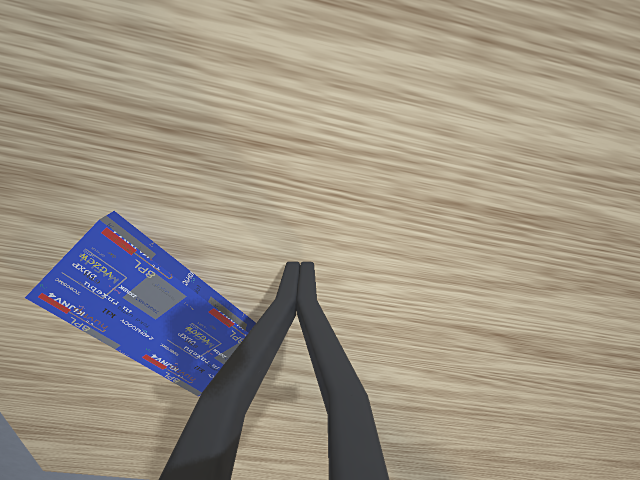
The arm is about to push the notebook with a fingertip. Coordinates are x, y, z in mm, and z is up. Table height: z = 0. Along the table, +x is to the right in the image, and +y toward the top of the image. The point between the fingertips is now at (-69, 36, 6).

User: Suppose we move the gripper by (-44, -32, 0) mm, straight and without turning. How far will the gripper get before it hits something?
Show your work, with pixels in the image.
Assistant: Path of the gripper's tip: (300, 271) to (232, 312)
Height above the table: 6 mm to 6 mm
After 45 mm, a finger hits the notebook at (228, 318).
Answer: About 45 mm
